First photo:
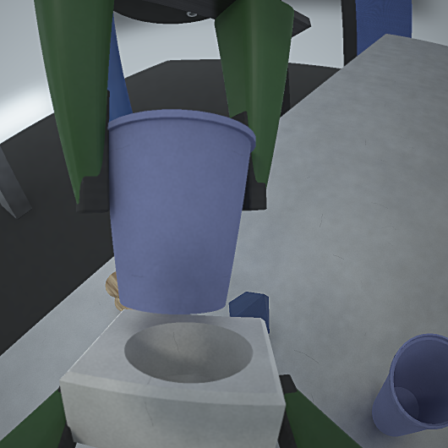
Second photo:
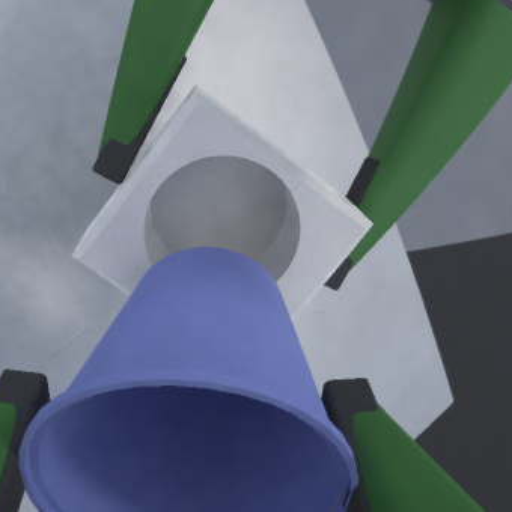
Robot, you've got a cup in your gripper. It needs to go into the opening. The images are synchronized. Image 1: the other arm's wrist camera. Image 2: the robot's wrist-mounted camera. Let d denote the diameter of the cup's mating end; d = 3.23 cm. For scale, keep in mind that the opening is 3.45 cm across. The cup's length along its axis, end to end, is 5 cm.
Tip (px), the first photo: (172, 302)
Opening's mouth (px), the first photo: (188, 347)
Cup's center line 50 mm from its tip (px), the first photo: (177, 141)
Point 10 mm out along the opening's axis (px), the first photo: (189, 313)
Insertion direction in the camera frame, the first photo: [-0.02, 0.99, 0.12]
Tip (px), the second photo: (208, 312)
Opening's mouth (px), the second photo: (222, 232)
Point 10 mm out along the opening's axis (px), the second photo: (225, 248)
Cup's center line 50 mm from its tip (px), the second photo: (184, 498)
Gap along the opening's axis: 0.0076 m
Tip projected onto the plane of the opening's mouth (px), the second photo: (207, 297)
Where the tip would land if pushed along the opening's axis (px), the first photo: (172, 324)

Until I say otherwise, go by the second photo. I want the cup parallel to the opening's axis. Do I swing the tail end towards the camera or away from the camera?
Towards

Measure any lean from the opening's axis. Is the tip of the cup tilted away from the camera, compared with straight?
No

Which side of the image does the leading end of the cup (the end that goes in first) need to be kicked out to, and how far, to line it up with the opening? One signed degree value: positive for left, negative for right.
6°

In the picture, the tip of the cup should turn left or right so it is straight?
left

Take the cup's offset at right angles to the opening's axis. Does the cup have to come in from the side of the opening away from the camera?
Yes

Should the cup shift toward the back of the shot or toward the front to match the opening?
Toward the front

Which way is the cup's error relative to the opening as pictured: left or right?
Left

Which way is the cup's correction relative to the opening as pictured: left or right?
Right

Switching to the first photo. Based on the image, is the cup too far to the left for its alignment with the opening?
Yes

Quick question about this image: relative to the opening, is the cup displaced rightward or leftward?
It's displaced leftward.
